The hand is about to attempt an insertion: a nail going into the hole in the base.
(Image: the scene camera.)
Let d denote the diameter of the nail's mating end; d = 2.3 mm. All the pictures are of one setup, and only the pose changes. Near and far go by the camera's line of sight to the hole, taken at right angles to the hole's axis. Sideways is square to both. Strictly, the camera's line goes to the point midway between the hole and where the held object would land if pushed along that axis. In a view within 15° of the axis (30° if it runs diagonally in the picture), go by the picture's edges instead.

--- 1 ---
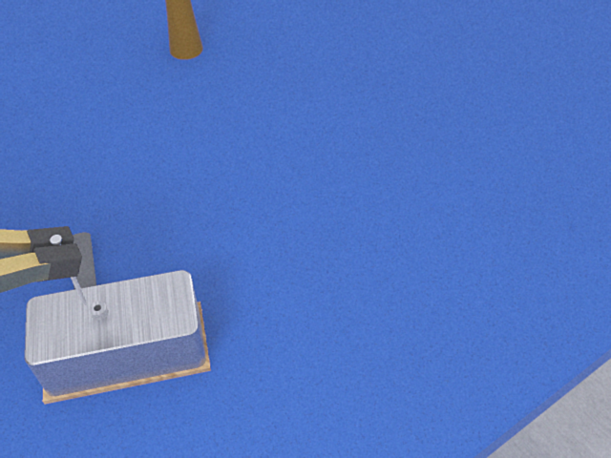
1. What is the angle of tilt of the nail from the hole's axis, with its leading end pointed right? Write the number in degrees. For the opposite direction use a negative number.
0
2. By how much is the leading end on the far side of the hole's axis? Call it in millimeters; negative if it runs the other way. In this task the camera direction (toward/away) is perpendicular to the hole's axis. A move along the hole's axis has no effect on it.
4
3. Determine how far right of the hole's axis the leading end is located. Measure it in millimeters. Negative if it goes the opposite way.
-5
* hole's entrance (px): (97,307)

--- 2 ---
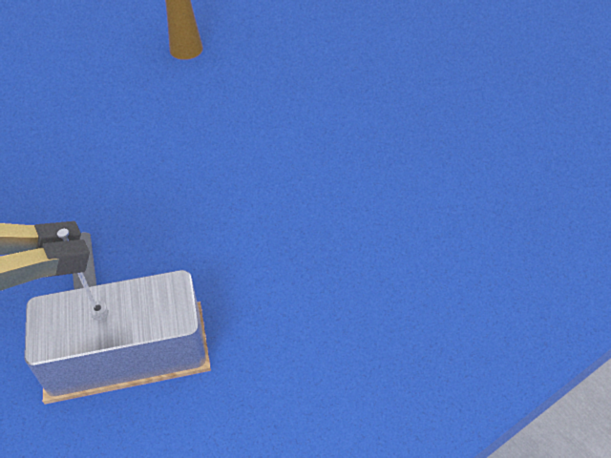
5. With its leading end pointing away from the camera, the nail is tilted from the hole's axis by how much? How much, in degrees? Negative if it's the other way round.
-7
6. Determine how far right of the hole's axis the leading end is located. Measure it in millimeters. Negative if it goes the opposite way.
-1
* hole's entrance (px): (97,307)

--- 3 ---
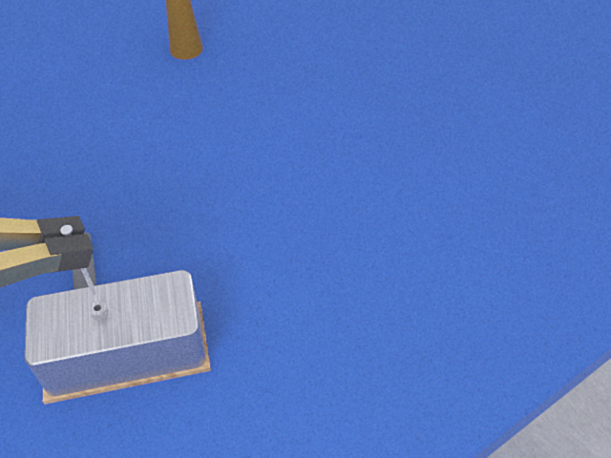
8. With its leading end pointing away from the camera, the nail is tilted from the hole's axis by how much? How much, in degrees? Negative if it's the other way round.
2
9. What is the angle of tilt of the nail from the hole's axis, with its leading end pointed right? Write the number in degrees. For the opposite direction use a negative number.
0
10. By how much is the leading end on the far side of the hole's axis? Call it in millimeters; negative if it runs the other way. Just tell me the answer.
0
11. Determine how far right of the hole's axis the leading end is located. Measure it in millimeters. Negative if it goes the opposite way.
2
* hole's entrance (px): (97,307)

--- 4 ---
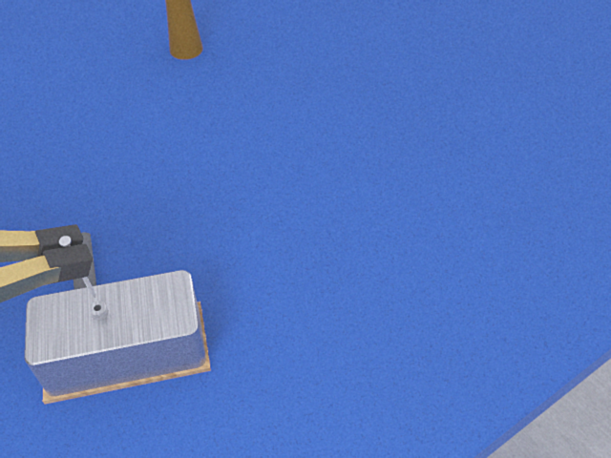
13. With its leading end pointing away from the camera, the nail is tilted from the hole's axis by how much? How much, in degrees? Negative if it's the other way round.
6
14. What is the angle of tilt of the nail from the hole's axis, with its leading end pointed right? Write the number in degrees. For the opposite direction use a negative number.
2
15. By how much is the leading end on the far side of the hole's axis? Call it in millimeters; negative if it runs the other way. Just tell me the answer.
0
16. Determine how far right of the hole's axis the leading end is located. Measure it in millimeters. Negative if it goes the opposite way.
1
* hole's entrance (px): (97,307)

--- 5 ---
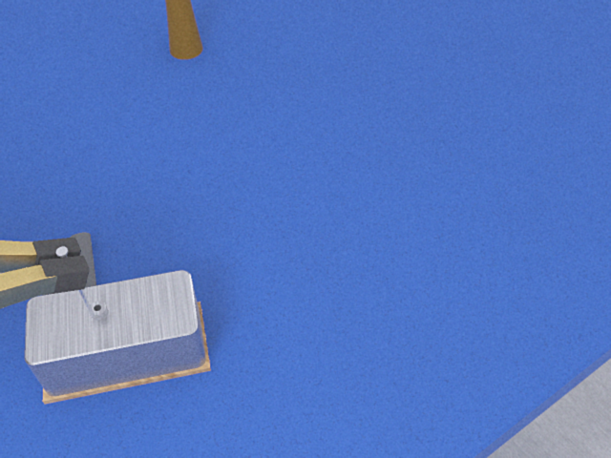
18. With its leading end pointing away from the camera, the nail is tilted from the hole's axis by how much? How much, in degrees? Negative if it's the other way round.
0
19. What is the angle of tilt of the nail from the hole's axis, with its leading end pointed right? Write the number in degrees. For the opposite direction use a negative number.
0
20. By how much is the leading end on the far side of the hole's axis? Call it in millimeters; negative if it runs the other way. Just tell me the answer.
-9
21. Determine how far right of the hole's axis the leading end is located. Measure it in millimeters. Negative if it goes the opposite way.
-4
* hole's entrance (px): (97,307)

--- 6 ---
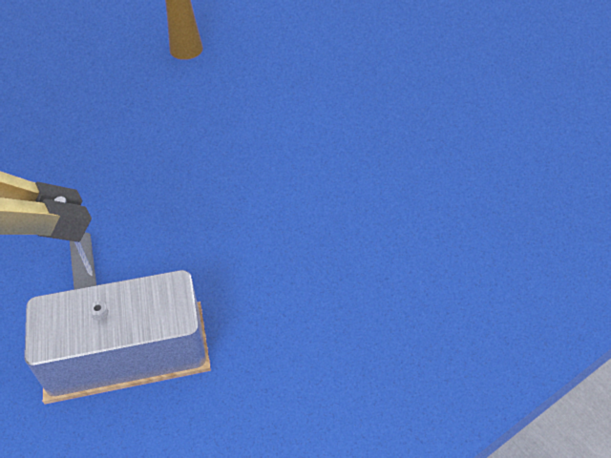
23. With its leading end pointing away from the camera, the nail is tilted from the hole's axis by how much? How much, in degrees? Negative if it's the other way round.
0
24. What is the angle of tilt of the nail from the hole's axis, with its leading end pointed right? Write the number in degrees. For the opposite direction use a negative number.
0
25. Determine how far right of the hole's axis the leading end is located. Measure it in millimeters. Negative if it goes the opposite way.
4
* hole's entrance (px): (97,307)

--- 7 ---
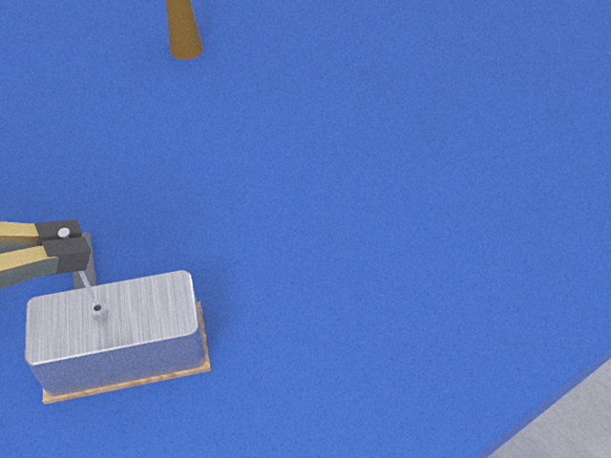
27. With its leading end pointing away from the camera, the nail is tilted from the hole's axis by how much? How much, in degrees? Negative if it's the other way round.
0
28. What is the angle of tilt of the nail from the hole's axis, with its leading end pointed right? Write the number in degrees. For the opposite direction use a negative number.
0
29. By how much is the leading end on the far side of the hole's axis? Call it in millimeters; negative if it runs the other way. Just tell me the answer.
0
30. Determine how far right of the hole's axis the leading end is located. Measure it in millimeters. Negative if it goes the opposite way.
0
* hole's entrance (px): (97,307)

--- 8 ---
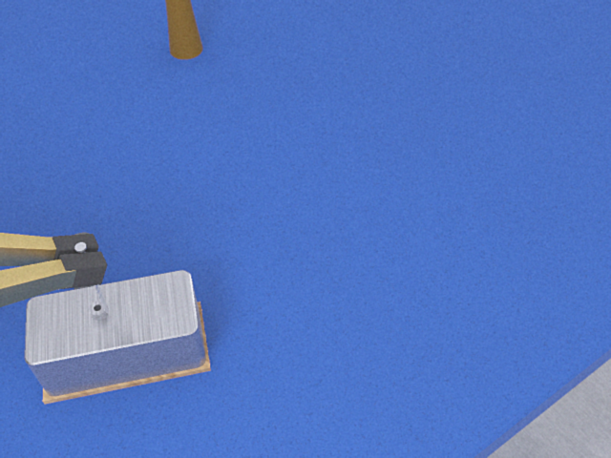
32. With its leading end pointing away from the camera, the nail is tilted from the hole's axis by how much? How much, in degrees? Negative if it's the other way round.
-1
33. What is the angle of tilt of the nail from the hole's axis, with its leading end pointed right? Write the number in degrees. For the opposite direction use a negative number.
0
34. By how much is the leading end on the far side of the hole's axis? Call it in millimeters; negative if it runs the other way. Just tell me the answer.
-7
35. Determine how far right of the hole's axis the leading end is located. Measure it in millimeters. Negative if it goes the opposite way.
4
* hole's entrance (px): (97,307)
